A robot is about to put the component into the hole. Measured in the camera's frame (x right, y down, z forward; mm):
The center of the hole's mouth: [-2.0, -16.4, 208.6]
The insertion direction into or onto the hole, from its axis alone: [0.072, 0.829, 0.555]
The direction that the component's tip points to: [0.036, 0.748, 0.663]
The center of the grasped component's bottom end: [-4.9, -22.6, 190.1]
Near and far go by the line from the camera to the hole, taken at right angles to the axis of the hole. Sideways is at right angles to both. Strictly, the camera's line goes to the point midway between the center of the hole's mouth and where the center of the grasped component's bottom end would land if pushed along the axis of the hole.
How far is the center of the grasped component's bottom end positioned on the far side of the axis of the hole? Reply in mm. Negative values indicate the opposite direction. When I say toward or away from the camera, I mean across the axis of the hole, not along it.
-11.9
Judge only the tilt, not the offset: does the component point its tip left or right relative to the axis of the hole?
Left
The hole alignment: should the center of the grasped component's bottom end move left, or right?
Right
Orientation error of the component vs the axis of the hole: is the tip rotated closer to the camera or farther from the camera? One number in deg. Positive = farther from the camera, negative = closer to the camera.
+7.9
